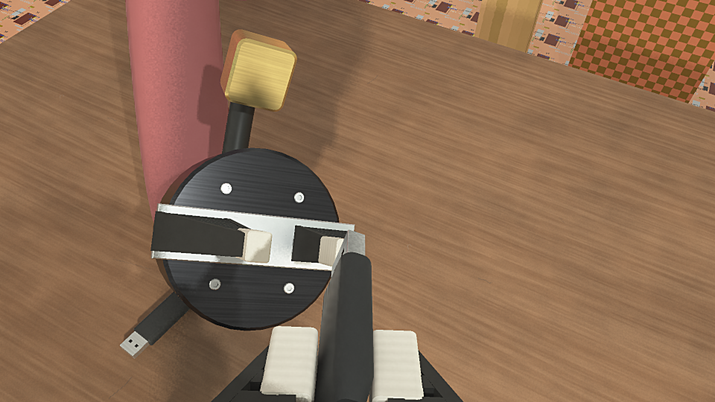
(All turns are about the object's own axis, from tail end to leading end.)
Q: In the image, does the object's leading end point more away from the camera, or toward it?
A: away
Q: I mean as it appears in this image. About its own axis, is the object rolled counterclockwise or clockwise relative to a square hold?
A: clockwise
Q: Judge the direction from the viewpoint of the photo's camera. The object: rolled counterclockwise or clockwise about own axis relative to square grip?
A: clockwise
